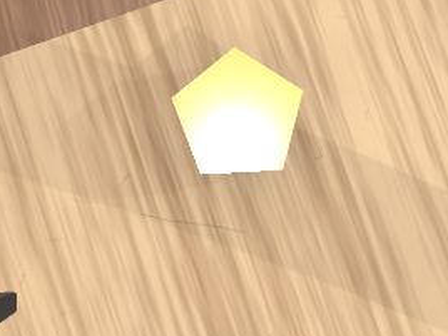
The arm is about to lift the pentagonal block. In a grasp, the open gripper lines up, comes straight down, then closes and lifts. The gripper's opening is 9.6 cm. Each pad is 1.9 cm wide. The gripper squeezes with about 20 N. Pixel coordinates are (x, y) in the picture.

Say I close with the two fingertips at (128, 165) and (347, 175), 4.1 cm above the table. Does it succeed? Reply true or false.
false
